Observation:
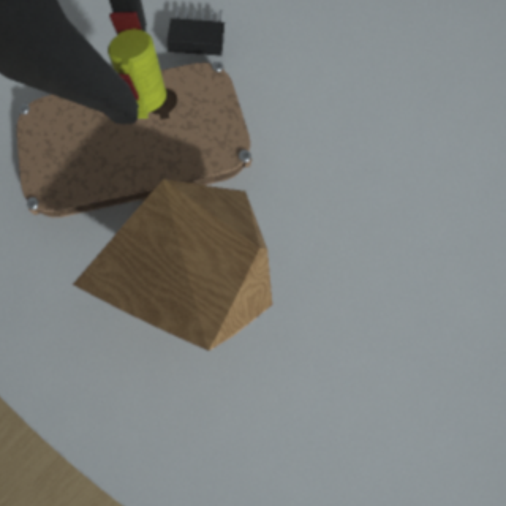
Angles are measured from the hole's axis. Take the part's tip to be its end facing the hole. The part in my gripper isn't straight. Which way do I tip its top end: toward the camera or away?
Toward the camera.

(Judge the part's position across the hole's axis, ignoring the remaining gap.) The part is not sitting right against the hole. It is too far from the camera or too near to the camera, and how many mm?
Too near to the camera, by 20.3 mm.

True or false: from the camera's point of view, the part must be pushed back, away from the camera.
True

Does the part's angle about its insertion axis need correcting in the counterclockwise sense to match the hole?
Yes.

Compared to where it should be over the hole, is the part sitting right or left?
left

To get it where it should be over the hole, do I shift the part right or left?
right

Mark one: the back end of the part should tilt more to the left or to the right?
right
